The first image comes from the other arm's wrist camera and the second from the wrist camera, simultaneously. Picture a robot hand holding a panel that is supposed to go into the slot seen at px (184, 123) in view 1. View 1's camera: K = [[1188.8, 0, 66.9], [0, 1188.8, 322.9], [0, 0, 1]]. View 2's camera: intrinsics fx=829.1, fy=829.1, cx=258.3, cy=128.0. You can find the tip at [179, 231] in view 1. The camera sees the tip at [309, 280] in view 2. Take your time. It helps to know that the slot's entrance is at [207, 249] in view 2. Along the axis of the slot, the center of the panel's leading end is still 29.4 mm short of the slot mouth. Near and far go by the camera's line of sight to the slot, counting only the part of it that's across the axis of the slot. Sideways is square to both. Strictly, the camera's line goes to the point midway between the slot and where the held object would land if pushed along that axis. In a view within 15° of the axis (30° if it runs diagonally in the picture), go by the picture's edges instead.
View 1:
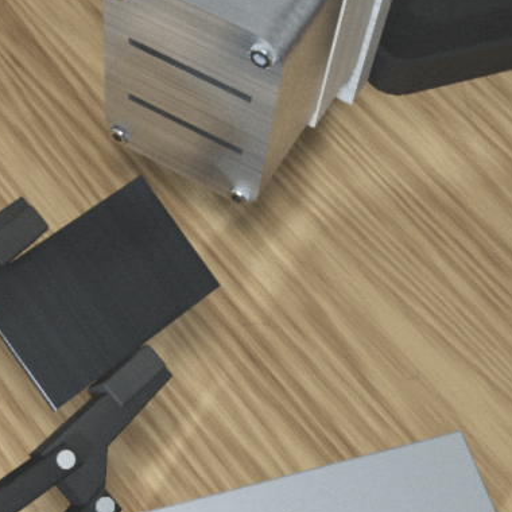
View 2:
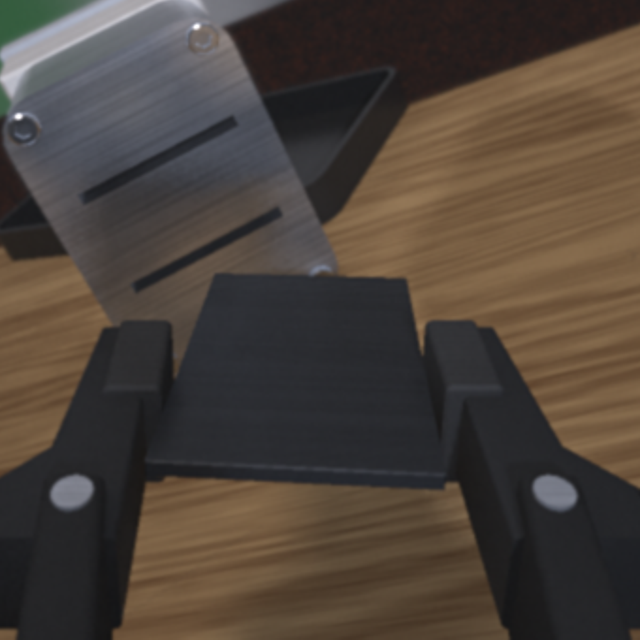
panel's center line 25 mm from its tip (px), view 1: [112, 278]
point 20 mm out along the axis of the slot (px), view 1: [146, 175]
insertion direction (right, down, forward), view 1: [0.55, -0.76, 0.35]
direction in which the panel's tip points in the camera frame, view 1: [0.74, -0.53, 0.42]
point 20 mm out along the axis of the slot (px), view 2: [222, 289]
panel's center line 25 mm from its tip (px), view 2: [304, 341]
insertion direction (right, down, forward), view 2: [-0.21, -0.26, 0.94]
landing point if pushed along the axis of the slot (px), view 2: [274, 223]
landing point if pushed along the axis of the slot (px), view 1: [234, 153]

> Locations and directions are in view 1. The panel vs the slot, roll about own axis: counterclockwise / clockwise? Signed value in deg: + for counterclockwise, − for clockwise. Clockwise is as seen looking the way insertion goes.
-24.4

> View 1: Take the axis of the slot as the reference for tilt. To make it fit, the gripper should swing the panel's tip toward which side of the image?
Left

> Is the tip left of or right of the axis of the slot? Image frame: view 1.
right

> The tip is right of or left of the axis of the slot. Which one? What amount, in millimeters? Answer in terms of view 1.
right, 16 mm

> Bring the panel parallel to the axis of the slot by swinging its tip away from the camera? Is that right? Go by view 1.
no

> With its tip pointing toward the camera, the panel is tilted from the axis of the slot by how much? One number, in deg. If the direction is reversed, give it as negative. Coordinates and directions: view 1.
-5.7
